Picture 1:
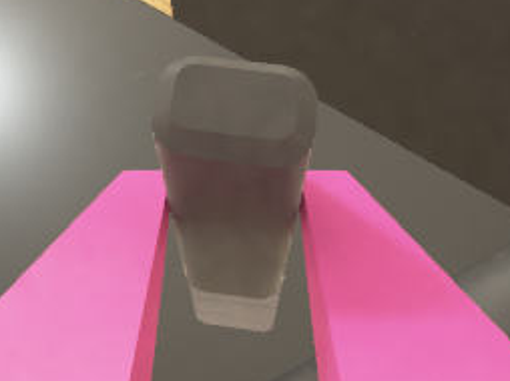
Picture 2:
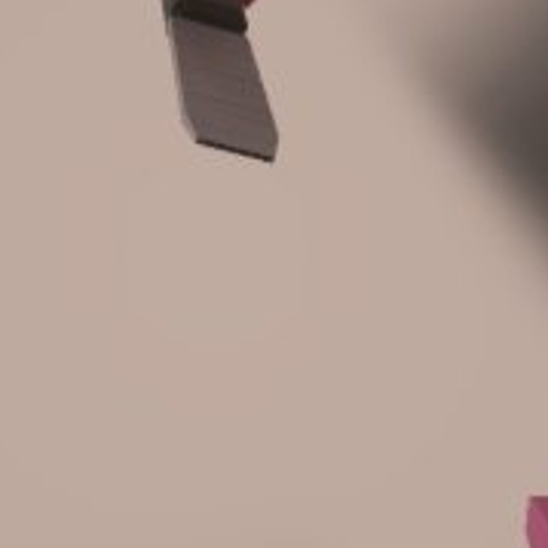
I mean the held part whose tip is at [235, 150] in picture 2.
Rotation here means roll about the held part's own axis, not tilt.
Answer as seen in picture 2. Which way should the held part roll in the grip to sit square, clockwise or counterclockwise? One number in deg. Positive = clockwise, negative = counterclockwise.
8
